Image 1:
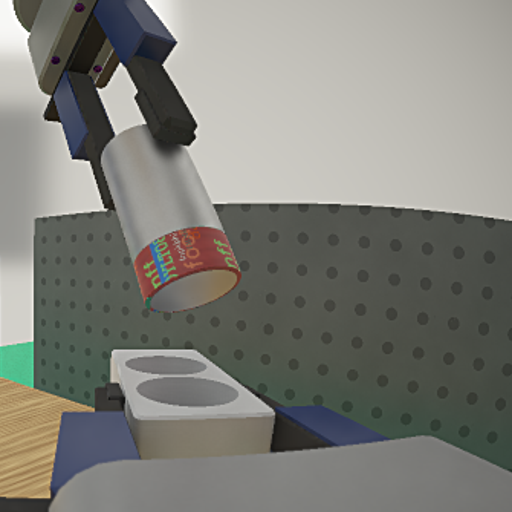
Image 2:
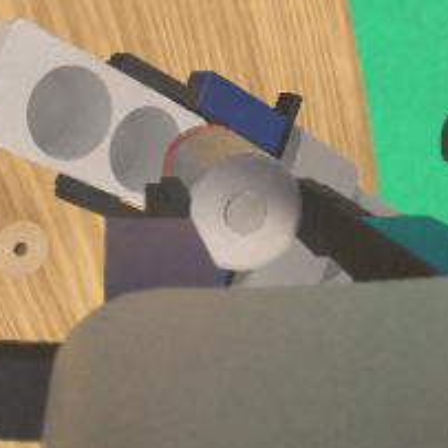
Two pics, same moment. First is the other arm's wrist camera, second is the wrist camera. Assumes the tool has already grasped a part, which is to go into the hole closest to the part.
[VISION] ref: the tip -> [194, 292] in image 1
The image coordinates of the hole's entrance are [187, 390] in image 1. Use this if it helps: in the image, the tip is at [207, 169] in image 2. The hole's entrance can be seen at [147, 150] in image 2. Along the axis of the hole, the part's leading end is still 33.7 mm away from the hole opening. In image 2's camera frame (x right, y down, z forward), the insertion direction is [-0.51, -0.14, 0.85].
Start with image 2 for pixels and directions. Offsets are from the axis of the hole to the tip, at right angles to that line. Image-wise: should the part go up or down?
Up
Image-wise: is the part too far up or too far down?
Too far down
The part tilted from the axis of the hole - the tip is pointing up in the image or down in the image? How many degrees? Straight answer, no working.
8 degrees up
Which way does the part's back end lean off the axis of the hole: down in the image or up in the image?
down
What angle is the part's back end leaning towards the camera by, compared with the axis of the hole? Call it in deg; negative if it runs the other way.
30
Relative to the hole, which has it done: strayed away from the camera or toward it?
away
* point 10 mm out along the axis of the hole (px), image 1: [189, 361]
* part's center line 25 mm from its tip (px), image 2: [219, 183]
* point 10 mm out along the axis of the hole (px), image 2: [161, 154]
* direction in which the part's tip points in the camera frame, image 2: [0.00, -0.14, 0.99]
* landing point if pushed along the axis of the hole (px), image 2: [153, 154]
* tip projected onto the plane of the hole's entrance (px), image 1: [189, 393]
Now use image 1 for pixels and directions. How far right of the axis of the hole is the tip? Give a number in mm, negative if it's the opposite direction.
0.6
